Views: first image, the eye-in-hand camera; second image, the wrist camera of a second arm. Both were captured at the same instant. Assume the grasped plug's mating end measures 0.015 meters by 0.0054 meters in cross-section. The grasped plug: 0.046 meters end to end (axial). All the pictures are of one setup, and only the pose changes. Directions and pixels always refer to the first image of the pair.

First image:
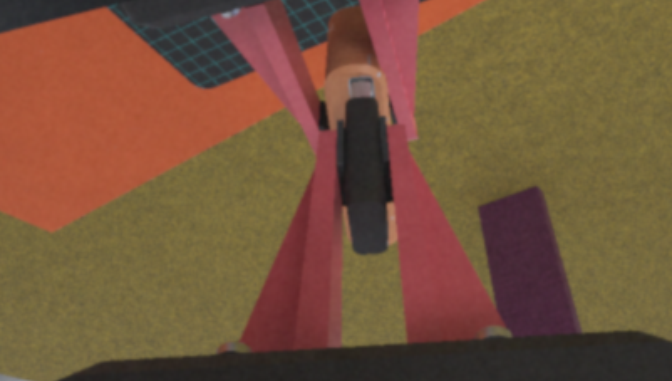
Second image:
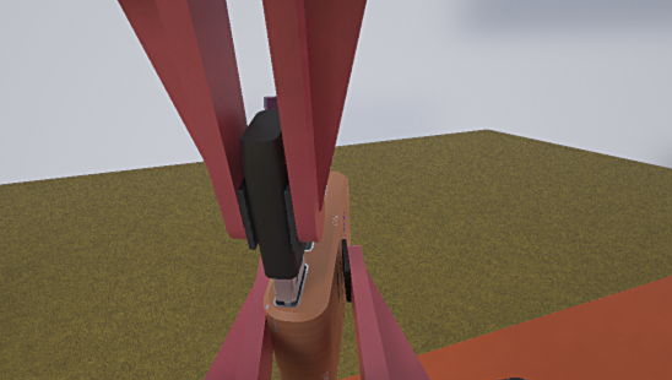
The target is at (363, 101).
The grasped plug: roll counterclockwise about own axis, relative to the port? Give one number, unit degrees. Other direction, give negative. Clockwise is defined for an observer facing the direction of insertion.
0
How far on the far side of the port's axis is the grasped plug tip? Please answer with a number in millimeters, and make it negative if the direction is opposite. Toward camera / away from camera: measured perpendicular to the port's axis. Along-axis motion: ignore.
0.0
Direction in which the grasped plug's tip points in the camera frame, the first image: [0.01, -0.52, 0.86]
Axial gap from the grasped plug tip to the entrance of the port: 1.0 mm

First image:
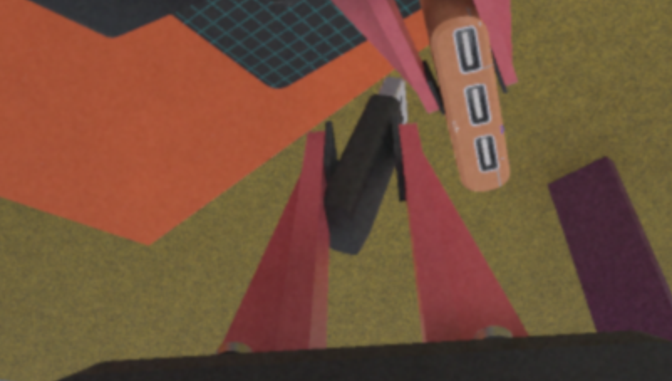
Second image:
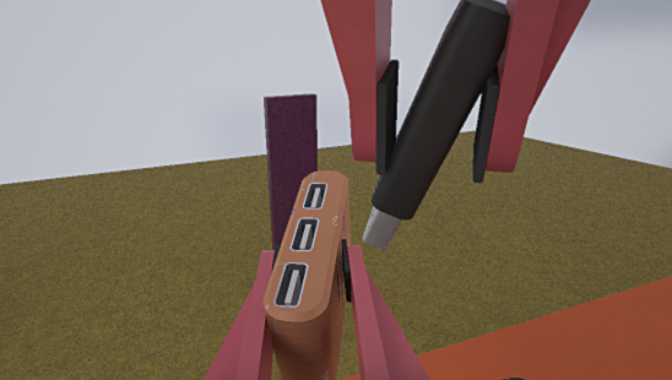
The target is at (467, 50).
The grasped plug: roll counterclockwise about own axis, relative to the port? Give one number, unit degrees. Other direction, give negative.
-9
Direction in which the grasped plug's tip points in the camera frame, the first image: [0.34, -0.58, 0.74]
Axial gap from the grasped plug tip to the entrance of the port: 24.9 mm
